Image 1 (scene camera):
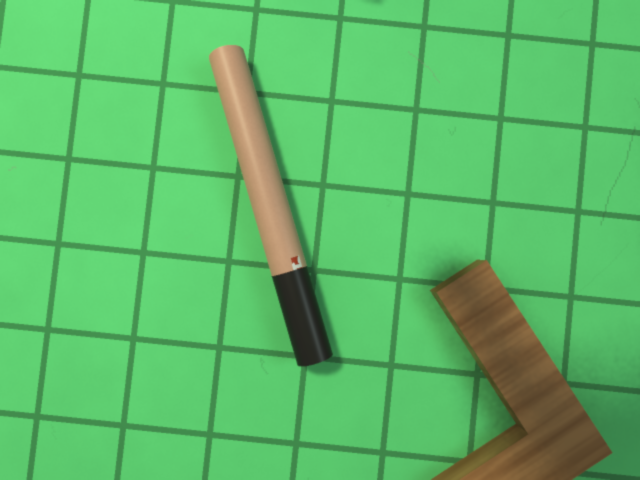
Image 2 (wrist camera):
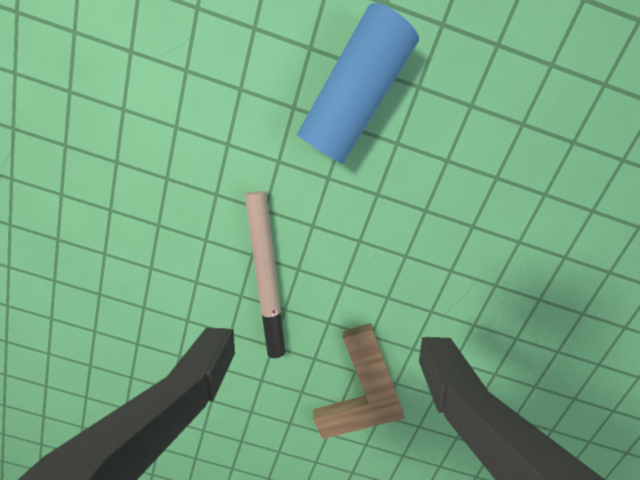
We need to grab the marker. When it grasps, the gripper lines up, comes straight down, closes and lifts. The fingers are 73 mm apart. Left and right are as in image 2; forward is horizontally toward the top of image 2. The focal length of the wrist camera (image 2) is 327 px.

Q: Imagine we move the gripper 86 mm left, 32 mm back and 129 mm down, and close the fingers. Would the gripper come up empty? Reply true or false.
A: true

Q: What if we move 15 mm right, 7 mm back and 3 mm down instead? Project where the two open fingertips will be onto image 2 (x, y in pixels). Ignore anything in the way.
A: [275, 351] and [454, 359]
